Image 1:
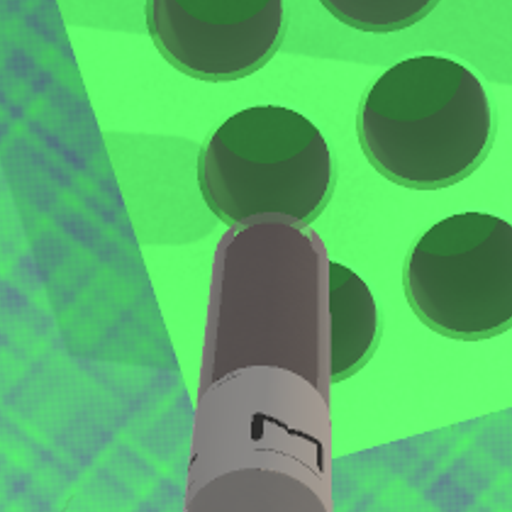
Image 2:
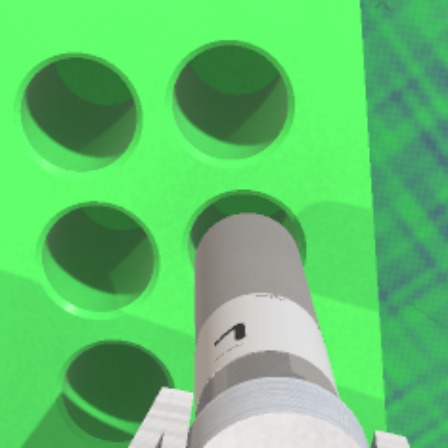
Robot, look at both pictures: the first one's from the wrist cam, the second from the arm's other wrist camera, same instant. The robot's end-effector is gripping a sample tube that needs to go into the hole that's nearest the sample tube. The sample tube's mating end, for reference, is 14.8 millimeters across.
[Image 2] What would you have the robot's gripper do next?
Tilt the sample tube's tail end 2° left and 7° away from the camera, pivoting on its tip. Move the sample tube 6.5 mm away from the camera. Then push it straight in.
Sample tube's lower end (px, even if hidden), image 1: x=271, y=263
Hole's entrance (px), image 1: x=267, y=169
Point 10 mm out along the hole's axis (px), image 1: x=267, y=186
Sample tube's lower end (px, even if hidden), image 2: x=247, y=264
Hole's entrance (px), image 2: x=243, y=250
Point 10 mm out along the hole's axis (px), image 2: x=242, y=272
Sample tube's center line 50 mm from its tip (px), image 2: x=261, y=365
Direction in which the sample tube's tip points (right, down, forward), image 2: [-0.05, -0.32, 0.95]
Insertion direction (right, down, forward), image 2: [0.00, -0.42, 0.91]
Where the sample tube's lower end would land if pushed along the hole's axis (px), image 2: x=250, y=210
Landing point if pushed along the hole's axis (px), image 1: x=270, y=215
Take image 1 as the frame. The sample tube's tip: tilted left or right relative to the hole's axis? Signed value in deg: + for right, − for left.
1
